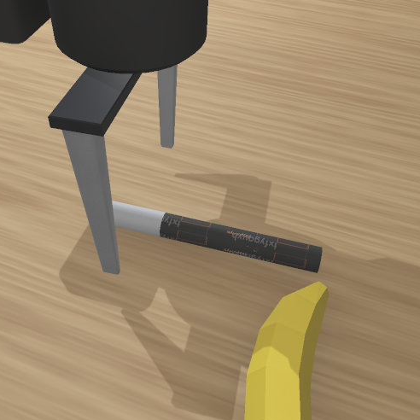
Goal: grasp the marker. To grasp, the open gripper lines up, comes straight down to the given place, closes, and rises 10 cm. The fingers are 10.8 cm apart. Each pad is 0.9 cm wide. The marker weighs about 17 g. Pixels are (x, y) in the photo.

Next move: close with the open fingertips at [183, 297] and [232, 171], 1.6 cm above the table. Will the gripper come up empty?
Yes.
